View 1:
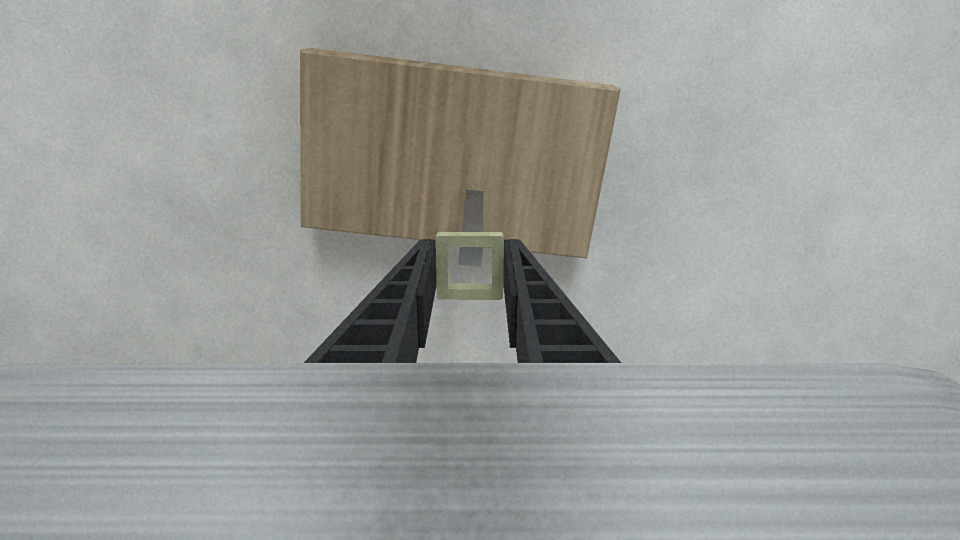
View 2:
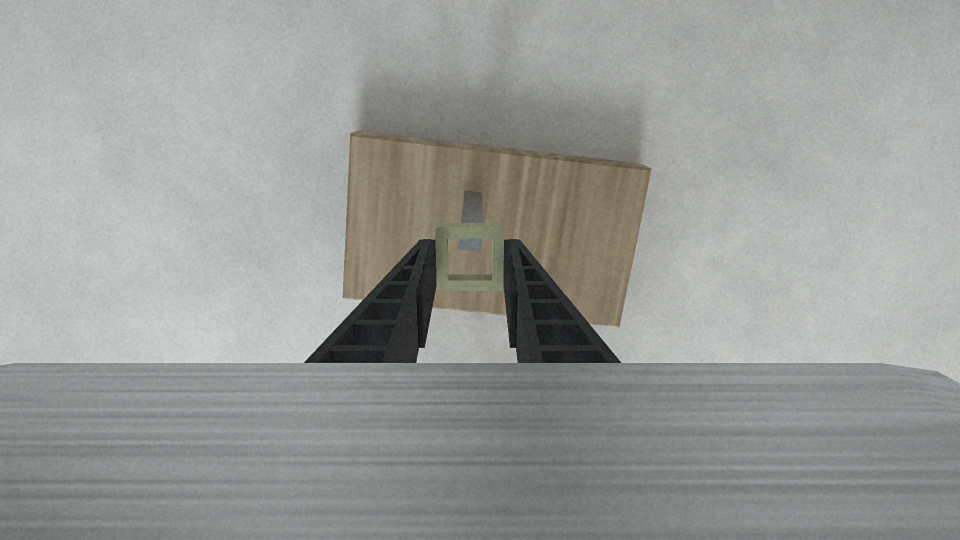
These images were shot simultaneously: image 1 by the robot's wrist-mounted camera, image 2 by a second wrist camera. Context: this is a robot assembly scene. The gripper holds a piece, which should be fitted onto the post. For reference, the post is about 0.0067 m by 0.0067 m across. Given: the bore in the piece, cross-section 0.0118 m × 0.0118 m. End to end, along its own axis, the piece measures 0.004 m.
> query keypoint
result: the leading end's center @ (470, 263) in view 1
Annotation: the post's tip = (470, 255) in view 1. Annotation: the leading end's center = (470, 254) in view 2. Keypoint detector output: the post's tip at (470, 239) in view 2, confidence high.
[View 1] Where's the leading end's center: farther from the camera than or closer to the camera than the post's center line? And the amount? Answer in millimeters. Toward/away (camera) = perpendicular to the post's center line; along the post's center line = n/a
1.5 mm closer
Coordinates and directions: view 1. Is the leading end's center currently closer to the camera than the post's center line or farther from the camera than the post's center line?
closer
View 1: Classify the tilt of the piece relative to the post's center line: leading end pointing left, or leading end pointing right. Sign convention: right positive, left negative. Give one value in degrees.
0
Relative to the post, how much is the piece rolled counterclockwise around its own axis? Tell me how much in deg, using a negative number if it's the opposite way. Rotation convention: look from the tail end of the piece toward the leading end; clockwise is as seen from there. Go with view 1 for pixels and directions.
7
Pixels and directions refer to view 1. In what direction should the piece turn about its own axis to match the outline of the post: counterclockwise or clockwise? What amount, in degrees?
7° clockwise
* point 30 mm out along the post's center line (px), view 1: (468, 299)
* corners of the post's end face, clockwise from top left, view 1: (460, 242), (483, 245), (480, 267), (457, 264)
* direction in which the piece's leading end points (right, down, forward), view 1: [0.01, -0.33, 0.94]
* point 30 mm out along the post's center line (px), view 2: (469, 271)
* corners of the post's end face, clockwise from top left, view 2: (460, 226), (483, 229), (481, 252), (457, 249)
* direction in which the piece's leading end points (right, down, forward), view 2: [-0.01, -0.36, 0.93]
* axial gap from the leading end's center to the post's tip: 10.1 mm
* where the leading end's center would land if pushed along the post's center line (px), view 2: (470, 244)
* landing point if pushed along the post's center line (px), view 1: (470, 250)
